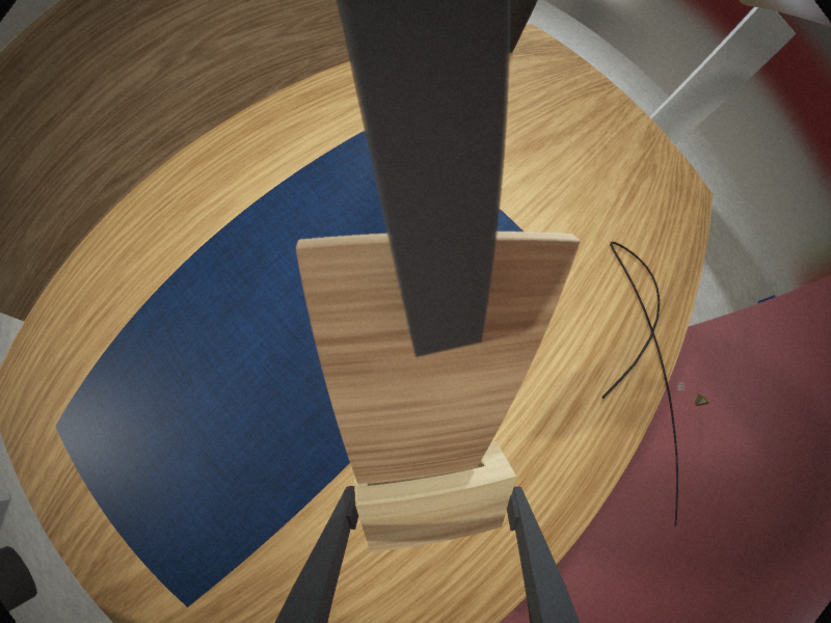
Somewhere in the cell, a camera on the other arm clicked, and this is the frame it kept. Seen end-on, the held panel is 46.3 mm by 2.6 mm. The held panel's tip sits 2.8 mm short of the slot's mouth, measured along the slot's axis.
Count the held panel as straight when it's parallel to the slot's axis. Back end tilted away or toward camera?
toward

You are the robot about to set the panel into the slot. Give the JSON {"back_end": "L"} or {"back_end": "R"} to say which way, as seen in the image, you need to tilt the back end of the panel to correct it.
{"back_end": "L"}

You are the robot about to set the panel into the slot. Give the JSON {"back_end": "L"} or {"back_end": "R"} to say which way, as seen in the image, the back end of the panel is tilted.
{"back_end": "R"}

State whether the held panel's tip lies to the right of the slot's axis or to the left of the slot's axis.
left

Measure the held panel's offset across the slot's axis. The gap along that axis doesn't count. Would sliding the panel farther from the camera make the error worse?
No

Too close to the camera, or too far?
Too close.
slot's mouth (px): (426, 473)
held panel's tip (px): (418, 474)
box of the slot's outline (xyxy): [366, 459, 484, 485]
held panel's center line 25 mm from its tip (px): (422, 448)
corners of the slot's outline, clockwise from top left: (366, 478), (481, 459), (484, 465), (366, 485)
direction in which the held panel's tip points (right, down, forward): [-0.05, 0.76, 0.65]
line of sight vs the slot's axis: 40 degrees
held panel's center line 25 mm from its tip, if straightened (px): (416, 427)
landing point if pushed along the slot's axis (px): (418, 479)
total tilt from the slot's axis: 21 degrees
